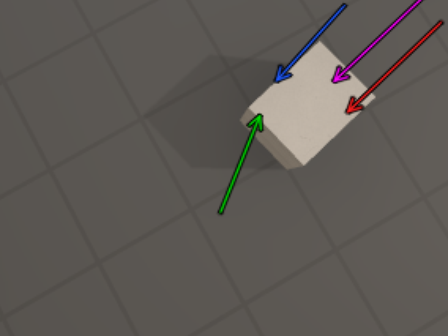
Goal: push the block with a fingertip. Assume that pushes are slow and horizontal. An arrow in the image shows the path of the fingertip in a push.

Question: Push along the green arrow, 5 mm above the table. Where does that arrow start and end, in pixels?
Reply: From [220, 212] to [259, 115]

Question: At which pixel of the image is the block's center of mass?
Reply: [302, 109]

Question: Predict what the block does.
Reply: It slides, and turns clockwise by about 45° (seen from above).
